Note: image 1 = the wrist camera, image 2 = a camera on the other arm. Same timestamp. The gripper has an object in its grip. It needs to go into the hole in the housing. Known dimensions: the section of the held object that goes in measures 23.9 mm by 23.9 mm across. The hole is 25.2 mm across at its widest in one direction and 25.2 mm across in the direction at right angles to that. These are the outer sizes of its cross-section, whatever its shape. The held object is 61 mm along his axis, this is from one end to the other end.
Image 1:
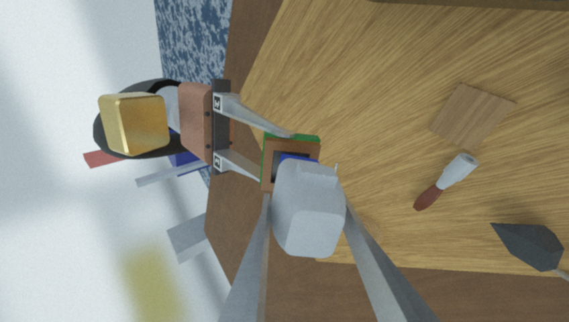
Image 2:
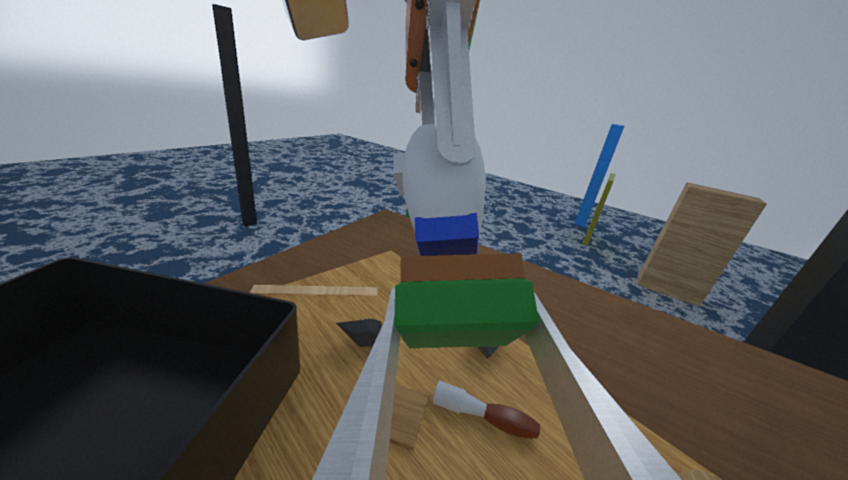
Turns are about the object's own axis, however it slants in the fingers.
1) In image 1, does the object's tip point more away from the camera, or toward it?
away
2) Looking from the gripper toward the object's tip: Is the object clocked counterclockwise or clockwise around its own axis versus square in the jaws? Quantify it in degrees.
clockwise, 14°
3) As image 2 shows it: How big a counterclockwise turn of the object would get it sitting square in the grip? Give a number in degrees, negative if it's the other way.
-14
